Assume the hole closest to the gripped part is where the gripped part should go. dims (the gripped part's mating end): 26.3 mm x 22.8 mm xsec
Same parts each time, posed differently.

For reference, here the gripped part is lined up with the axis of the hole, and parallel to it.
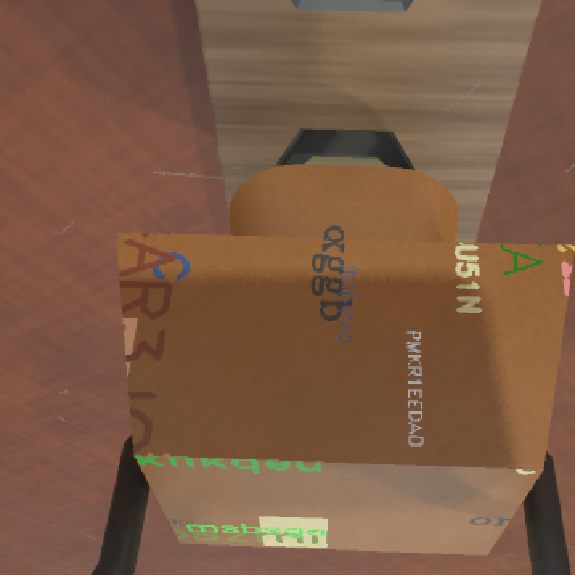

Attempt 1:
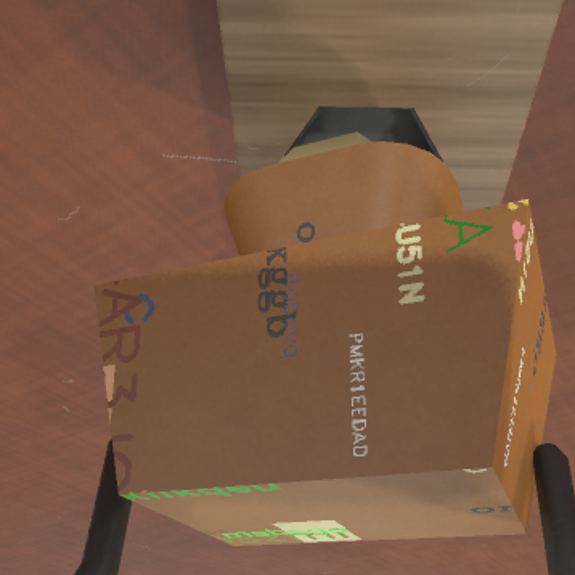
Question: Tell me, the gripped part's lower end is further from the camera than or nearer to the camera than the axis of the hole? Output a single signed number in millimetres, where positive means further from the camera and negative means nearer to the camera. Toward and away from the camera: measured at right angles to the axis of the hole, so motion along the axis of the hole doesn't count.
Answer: -1.3

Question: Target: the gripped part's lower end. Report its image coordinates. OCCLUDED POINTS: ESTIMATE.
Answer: (344, 177)

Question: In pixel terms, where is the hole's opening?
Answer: (362, 169)

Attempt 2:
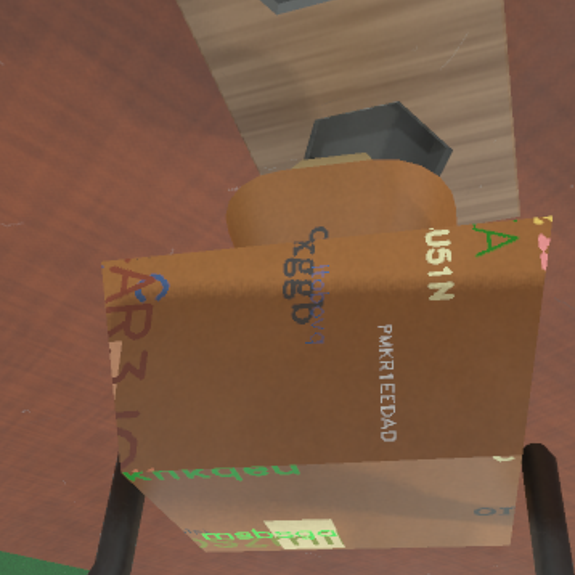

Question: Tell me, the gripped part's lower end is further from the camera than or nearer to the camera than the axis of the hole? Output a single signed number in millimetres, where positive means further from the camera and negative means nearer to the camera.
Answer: -3.2

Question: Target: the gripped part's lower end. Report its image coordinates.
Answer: (342, 197)

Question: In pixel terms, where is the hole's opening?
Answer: (372, 166)
